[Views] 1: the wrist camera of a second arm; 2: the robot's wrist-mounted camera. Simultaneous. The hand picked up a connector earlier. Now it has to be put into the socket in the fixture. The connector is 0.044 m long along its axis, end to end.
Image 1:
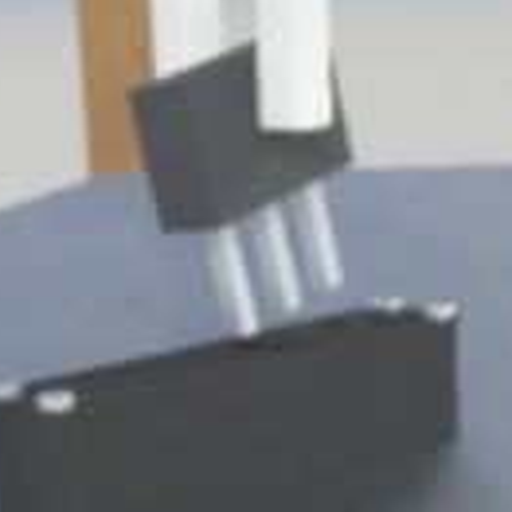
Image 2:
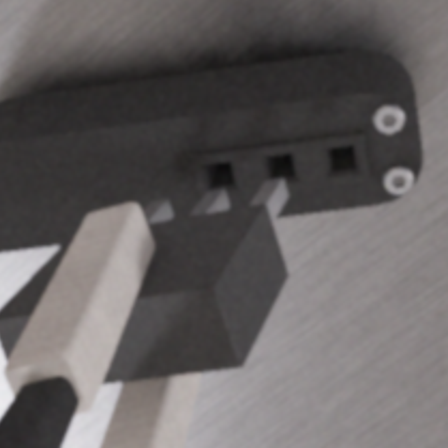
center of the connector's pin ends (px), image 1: [286, 308]
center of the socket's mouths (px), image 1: [328, 325]
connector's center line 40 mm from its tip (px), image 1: [233, 80]
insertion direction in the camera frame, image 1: [0.07, 0.95, 0.29]
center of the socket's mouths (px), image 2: [280, 168]
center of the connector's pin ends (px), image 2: [218, 198]
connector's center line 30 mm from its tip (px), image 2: [152, 288]
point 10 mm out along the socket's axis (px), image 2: [275, 195]
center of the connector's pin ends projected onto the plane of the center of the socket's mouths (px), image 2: [222, 185]
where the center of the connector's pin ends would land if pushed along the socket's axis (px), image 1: [287, 338]
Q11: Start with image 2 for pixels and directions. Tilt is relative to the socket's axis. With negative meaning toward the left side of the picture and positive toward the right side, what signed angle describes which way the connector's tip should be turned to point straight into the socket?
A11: -11°
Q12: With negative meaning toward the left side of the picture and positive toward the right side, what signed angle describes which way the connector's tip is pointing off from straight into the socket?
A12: +11°
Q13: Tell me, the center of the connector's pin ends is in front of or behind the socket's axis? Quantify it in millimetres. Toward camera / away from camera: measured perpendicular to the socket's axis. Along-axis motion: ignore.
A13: behind, 6 mm
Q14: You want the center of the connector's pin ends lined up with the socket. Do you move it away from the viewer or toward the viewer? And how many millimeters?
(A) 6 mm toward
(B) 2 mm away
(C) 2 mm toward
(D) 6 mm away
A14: A
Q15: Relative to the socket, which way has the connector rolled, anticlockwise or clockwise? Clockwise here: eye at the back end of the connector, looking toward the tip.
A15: anticlockwise
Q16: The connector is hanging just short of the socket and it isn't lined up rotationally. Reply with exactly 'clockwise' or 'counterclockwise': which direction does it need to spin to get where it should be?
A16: clockwise
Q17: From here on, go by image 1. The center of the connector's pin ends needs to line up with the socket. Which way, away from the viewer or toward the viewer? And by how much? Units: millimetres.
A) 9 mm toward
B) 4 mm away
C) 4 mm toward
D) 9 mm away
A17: D
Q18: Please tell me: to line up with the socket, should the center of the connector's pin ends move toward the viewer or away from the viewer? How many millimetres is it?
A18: away, 9 mm
